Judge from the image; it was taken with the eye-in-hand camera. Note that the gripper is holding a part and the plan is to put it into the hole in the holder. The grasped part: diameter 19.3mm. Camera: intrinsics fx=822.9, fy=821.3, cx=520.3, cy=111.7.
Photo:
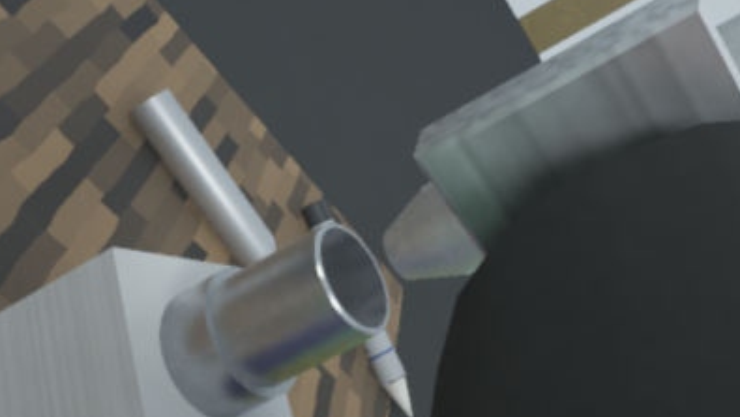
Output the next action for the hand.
It's lined up and straight, so guide it straight in.
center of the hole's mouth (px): (354, 276)
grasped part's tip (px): (398, 255)
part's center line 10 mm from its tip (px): (440, 232)
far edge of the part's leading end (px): (407, 250)
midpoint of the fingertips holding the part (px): (653, 108)
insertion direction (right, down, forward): [-0.86, 0.48, 0.19]
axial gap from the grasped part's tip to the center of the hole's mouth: 10.9 mm
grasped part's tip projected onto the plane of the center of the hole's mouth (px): (353, 279)
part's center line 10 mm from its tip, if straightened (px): (440, 232)
